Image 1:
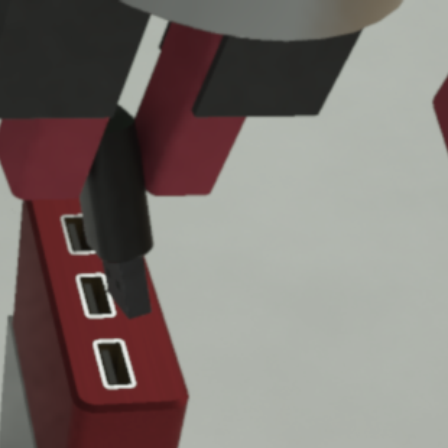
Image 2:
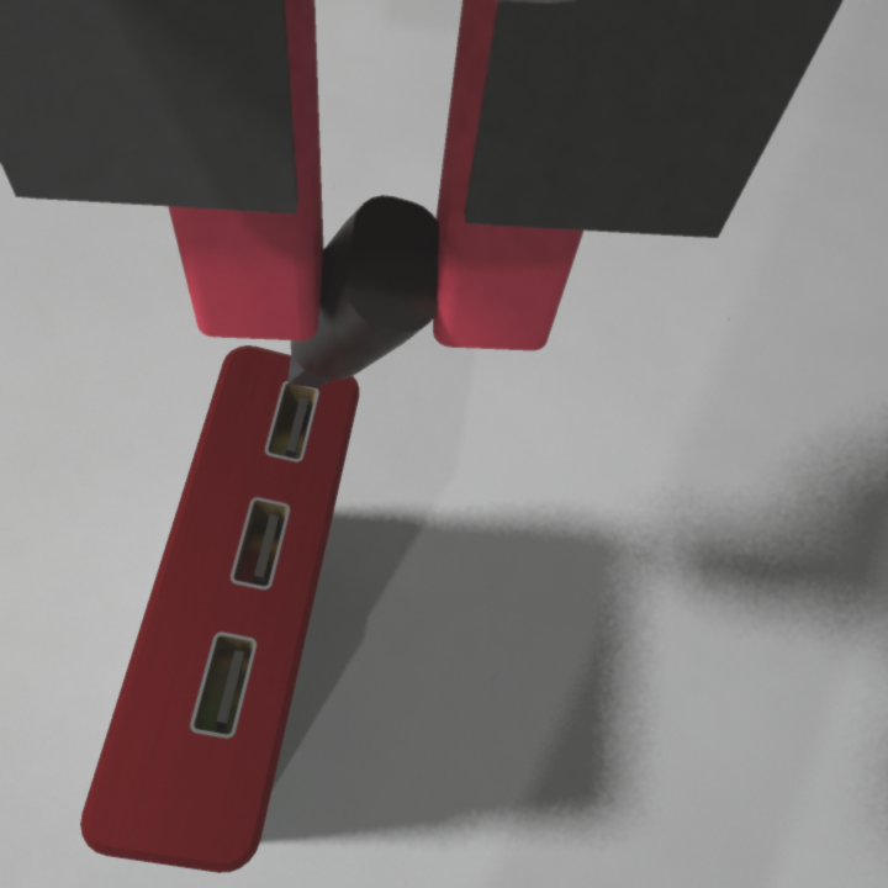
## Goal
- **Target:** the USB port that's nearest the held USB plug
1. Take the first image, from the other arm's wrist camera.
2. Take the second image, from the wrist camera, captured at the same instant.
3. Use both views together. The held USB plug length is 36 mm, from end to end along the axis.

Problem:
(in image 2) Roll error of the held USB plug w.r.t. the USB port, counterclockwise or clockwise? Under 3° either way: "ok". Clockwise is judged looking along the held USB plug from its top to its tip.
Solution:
Counterclockwise
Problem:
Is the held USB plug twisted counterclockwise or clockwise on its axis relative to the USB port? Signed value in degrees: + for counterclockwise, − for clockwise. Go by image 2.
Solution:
+9
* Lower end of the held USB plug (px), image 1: (129, 302)
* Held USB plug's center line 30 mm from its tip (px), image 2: (376, 282)
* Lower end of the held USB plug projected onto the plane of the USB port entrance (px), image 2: (296, 401)
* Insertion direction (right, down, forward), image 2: [-0.25, 0.39, 0.89]
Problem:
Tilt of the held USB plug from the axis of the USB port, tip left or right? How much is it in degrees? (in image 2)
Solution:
Left, 11°
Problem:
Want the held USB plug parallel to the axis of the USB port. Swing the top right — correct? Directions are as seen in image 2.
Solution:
No
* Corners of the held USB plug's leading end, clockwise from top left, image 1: (107, 292), (129, 286), (152, 313), (128, 320)
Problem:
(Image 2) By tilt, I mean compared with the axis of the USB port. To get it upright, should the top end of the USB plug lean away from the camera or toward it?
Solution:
away
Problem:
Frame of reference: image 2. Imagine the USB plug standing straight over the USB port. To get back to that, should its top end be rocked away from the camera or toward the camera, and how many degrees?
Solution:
Away from the camera, 14 degrees.
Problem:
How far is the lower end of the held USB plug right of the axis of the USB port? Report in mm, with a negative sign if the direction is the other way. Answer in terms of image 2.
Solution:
+0.1
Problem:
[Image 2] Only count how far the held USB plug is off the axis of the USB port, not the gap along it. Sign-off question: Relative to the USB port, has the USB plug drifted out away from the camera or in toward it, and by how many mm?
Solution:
Out away from the camera, 3.4 mm
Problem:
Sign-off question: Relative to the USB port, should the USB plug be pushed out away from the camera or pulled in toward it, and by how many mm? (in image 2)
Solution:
In toward the camera, 3.4 mm
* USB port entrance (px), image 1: (114, 363)
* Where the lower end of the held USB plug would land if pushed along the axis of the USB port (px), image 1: (117, 375)
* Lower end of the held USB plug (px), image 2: (307, 345)
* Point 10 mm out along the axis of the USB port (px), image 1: (120, 325)
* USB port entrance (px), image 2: (292, 420)
